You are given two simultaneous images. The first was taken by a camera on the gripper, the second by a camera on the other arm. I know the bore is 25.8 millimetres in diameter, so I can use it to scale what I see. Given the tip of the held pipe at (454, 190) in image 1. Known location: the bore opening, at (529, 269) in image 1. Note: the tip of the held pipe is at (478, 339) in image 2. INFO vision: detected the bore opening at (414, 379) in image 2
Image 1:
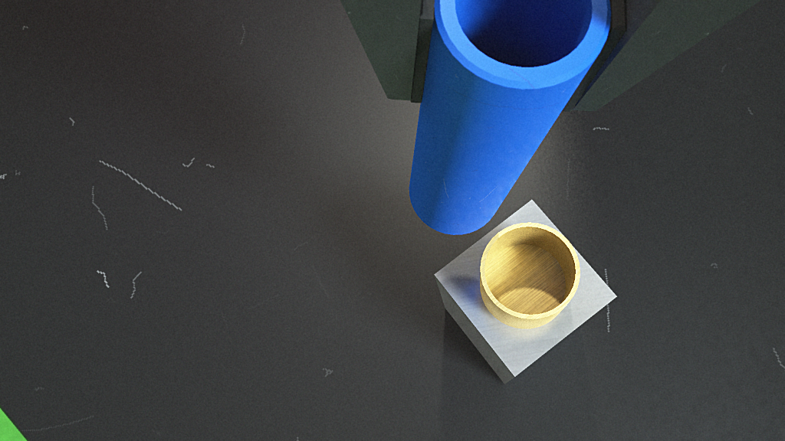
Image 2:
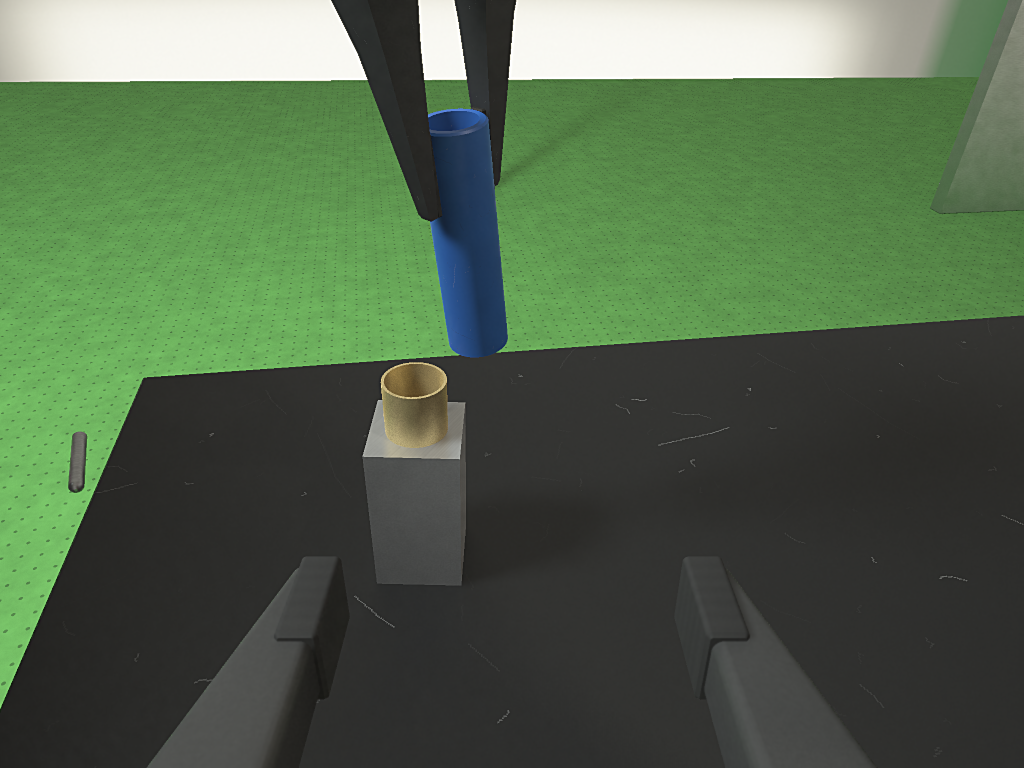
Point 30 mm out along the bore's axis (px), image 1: (538, 246)
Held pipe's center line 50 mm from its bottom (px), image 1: (481, 119)
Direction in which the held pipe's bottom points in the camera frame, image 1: [-0.02, 0.24, 0.97]
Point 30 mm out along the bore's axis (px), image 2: (410, 318)
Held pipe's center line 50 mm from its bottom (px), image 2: (465, 232)
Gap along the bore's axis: 18 mm
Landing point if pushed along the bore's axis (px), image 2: (478, 375)
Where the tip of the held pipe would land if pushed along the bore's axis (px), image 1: (456, 208)
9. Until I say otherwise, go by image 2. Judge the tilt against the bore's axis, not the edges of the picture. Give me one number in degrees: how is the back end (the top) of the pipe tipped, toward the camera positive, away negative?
+4.8°
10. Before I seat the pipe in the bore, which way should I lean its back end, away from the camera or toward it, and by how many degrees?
Away from the camera, by 4.8 degrees.
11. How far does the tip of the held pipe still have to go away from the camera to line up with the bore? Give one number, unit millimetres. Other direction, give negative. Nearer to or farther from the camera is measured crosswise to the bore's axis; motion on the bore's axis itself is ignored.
-2
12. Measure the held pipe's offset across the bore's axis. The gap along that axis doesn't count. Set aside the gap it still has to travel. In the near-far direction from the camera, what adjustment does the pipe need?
Move it nearer the camera.
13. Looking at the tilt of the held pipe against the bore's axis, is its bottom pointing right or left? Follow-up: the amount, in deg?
Right, 6.2°
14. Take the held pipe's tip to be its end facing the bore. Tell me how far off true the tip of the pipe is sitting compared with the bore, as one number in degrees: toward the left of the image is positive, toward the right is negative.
-6.2°
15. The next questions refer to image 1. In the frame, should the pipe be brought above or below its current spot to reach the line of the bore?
Below
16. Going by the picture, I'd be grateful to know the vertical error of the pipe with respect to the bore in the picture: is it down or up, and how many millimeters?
Up, 19 mm
